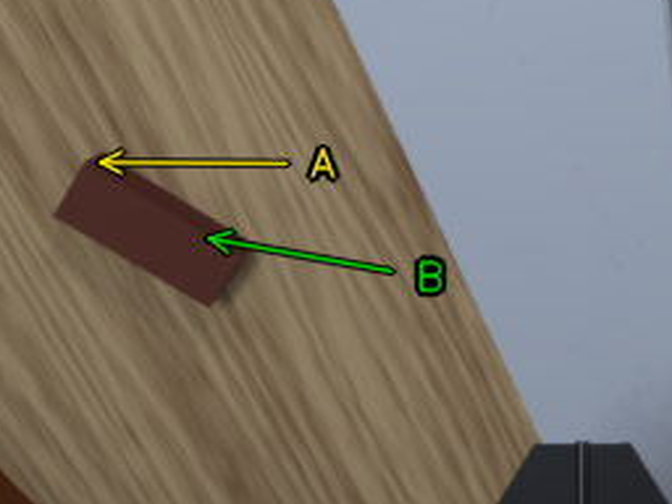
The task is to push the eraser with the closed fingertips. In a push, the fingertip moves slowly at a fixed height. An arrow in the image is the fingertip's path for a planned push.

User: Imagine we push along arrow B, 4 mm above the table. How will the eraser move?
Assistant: It slides along with almost no turn.
